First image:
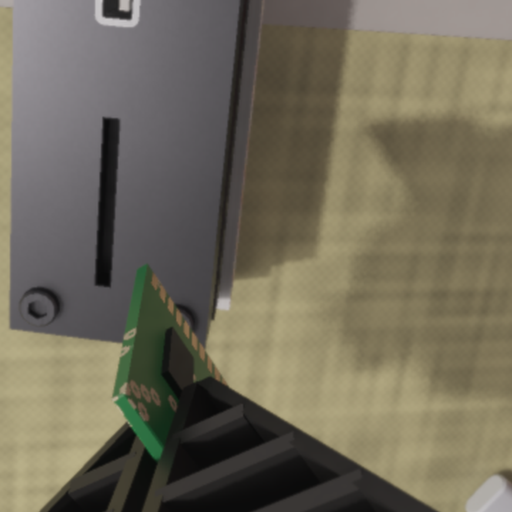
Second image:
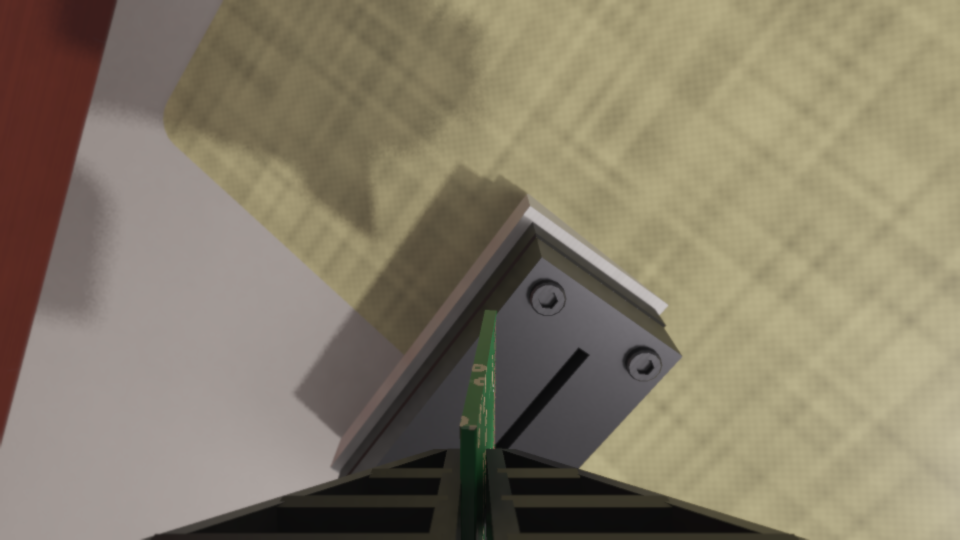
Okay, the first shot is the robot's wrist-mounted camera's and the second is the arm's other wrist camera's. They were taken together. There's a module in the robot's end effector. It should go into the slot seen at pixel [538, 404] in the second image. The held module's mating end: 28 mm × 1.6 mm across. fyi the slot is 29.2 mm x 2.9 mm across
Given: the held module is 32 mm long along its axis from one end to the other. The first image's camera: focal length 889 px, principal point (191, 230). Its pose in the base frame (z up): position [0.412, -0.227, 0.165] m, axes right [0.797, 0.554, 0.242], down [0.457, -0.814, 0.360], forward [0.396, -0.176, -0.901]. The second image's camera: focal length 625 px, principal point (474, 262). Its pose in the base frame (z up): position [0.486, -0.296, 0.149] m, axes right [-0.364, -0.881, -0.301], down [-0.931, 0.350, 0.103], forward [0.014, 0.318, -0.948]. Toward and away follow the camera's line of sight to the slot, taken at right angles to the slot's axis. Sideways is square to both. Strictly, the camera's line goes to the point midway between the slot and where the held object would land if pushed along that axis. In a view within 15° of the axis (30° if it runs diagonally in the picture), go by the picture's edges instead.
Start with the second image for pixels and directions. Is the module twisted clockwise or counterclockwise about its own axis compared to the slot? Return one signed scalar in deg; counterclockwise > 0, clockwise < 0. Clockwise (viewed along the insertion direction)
36
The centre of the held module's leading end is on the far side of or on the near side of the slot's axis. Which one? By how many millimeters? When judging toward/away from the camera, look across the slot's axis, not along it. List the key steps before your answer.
The second image: leading end at (489, 398), slot at (538, 404)
The first image: leading end at (197, 347), slot at (106, 205)
Let g be the gap along the axis, d the offset away from the second image's camera, and s the offset to the right in the second image
s ≈ -8.2 mm
In the second image it looks -1.7 mm out along the axis: 0.52 g + 0.85 d + 0.05 s = -1.7
In the first image it looks 9.8 mm out along the axis: 0.37 g - 0.34 d + 0.87 s = 9.8
Solving: g = 28.4 mm, d = -18.9 mm
Answer: near side, 18.9 mm
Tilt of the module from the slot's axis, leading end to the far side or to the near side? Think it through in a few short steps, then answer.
If it were straight, the module would be seen about 31° from end-on
It's seen about 28° from end-on
Its back end leans 31 - 28 = 3° to the near side, so its leading end points to the far side
Answer: far side
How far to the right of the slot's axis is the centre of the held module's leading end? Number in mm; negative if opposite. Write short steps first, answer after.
Leading end at (489, 398), slot at (538, 404)
Gap along the axis ≈ 28.2 mm
Pushed straight in, it lands at (489, 321)
Its miss has a component of 41.7 px left
Scale that way ≈ 5.12 px/mm
Offset = 41.7 / 5.12 = 8.1 mm
Answer: -8.1
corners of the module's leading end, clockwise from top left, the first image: (137, 268), (147, 262), (253, 421), (243, 426)
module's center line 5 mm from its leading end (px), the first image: (196, 365)
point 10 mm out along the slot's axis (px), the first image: (93, 225)
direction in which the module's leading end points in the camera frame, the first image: [0.02, -0.35, 0.93]
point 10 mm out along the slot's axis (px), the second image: (542, 433)
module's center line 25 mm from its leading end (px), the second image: (474, 505)
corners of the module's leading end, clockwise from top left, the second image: (485, 309), (496, 310), (494, 481), (483, 480)
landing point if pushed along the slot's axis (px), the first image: (214, 268)
